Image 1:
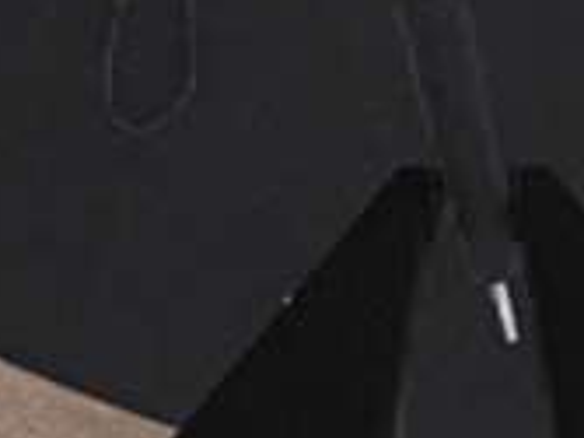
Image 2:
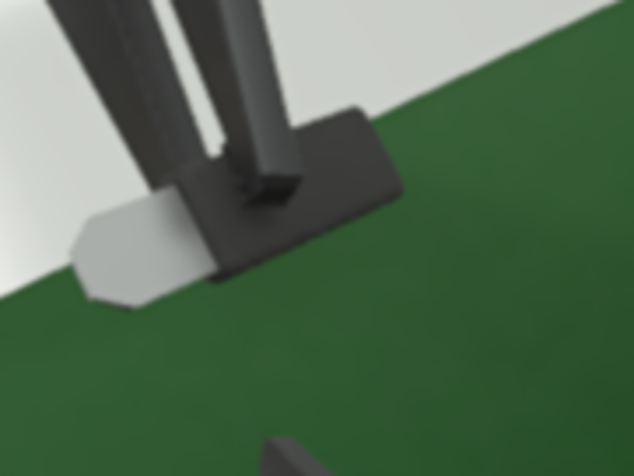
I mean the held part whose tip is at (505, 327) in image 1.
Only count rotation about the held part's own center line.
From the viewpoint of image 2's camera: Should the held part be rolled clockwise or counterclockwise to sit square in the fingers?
Counterclockwise
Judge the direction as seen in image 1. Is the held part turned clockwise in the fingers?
No
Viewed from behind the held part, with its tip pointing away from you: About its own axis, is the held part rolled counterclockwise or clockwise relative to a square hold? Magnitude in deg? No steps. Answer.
Counterclockwise, 16°
